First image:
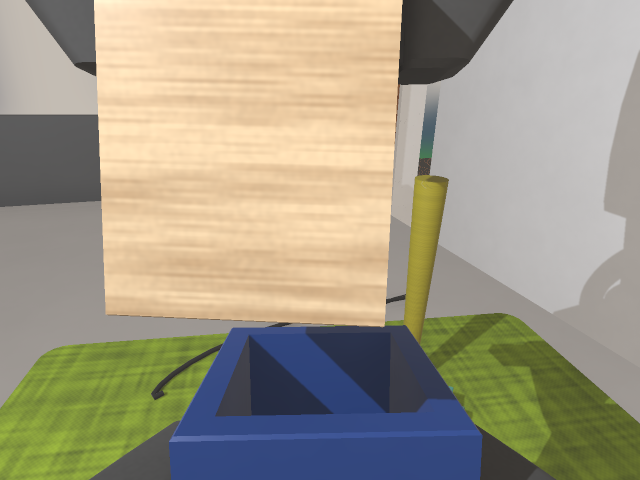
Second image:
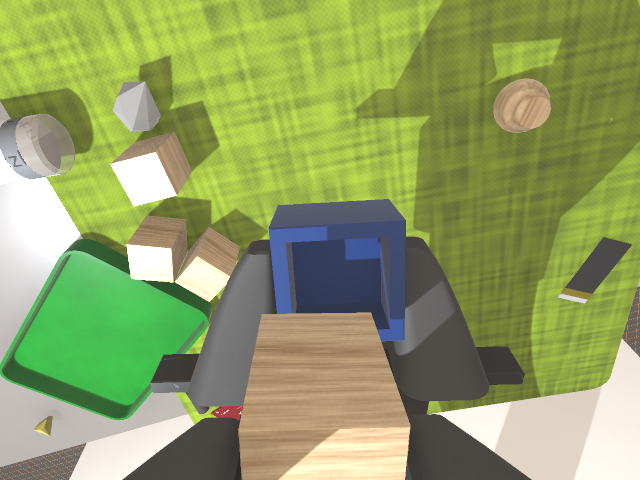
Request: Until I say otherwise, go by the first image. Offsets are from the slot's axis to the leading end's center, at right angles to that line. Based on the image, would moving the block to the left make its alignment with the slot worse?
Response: Yes
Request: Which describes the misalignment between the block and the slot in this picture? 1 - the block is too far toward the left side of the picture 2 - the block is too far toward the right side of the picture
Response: 1
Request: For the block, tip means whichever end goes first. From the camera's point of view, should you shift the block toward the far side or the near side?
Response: The far side
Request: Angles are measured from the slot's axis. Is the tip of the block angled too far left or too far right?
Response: Too far left
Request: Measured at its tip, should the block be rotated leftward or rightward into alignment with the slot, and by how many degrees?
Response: Rightward, 2.2°
